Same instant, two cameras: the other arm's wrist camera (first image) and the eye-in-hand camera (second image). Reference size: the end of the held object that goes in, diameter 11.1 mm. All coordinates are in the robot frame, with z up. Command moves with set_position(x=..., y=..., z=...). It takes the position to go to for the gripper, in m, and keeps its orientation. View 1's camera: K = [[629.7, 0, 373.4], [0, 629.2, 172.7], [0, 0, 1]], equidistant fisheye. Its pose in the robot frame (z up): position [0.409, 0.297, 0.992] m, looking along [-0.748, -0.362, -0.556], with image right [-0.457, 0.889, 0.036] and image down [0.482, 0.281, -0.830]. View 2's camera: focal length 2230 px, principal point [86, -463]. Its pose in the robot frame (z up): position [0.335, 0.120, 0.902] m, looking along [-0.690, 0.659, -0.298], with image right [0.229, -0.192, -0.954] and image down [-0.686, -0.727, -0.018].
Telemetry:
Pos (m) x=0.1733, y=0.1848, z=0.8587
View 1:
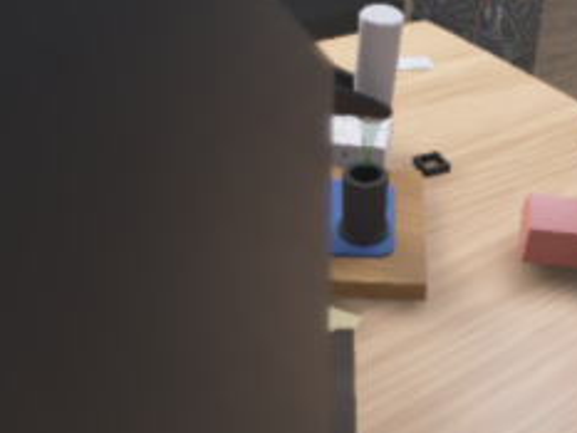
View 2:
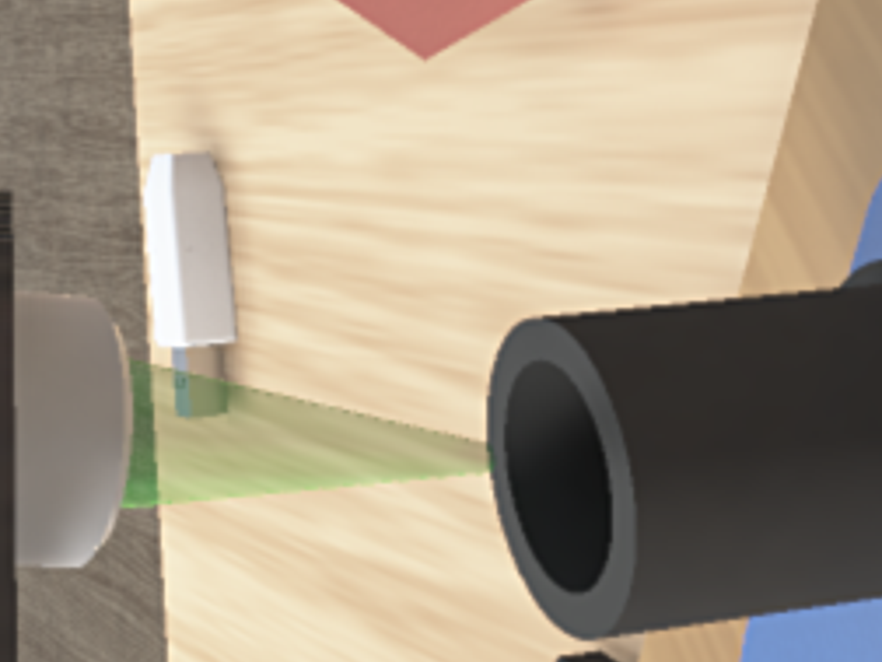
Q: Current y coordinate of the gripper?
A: 0.1848 m
